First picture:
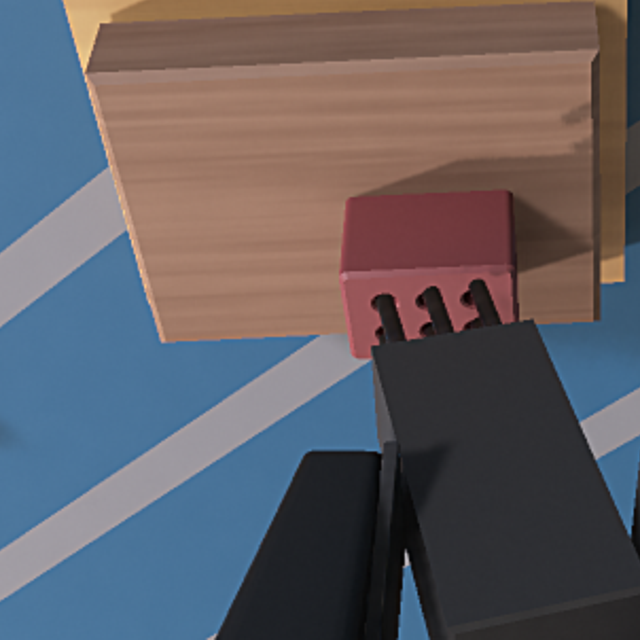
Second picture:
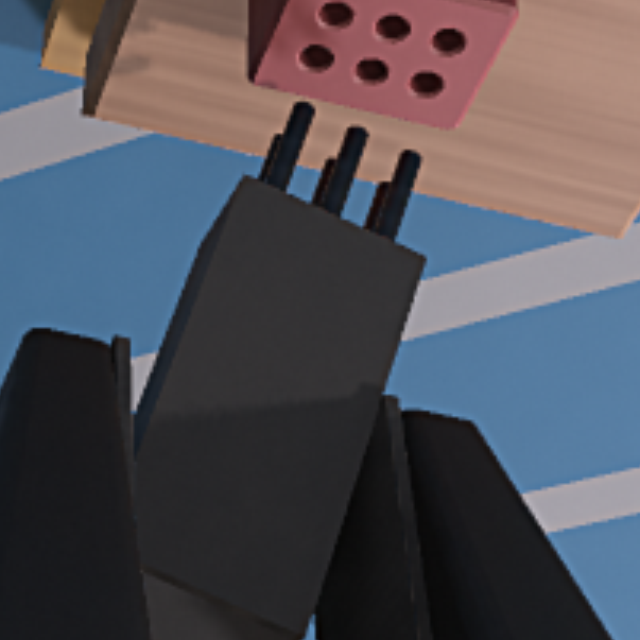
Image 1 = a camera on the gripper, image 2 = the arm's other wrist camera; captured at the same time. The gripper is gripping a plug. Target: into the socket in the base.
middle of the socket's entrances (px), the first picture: (431, 316)
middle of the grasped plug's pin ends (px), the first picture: (432, 313)
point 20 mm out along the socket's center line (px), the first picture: (426, 537)
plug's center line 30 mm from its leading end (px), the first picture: (535, 611)
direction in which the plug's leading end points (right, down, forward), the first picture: [-0.26, -0.43, 0.86]
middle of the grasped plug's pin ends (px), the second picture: (346, 149)
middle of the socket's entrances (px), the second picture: (380, 50)
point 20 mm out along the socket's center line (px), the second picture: (393, 293)
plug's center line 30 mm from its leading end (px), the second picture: (199, 564)
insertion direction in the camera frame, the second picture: [0.08, -0.75, 0.65]
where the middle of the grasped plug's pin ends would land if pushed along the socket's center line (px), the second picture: (345, 105)
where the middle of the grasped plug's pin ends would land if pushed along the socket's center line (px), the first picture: (433, 274)
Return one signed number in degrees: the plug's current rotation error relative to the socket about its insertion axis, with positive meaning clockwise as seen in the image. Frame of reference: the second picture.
3
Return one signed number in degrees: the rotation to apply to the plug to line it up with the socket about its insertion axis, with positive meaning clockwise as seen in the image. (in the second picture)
-3
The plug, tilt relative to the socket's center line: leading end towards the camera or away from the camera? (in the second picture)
towards
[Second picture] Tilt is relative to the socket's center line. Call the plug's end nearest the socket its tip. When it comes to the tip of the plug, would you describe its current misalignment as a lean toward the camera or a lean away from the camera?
Toward
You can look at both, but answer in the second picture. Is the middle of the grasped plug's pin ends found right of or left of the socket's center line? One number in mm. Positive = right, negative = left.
-2.2
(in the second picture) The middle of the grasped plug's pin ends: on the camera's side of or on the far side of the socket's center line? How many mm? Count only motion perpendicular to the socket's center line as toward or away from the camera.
far side, 4.2 mm
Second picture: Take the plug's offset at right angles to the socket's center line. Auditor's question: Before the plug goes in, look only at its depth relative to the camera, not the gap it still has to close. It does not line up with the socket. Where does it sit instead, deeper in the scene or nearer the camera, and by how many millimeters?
Deeper in the scene, 4.2 mm
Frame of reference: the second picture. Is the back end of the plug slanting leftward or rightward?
It slants leftward.
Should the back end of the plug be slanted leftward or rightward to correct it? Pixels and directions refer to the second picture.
It should be slanted rightward.
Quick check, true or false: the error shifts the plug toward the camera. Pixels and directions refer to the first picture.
True
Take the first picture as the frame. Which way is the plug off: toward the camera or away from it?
Toward the camera, 4.8 mm.
